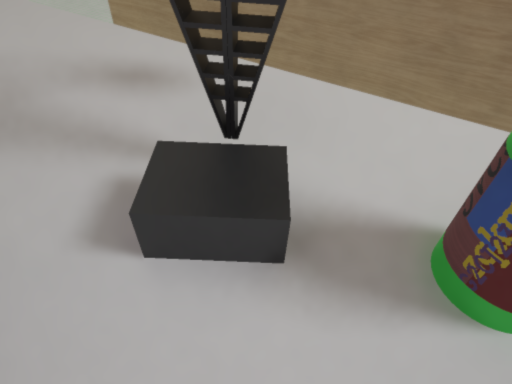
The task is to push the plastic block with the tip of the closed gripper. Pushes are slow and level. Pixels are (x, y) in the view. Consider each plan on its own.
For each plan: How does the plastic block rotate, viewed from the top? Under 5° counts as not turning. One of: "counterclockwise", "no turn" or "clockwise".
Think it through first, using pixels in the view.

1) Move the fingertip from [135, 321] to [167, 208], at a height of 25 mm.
Center of mass: [218, 199]
Looking along the push, its line passes 22 mm left of the center of mass.
Pushing on the left turns it clockwise.
Answer: clockwise

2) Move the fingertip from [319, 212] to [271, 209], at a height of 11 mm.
Center of mass: [218, 199]
Looking along the push, its line passes 1 mm right of the center of mass.
That leaves almost no lever to turn it.
Answer: no turn
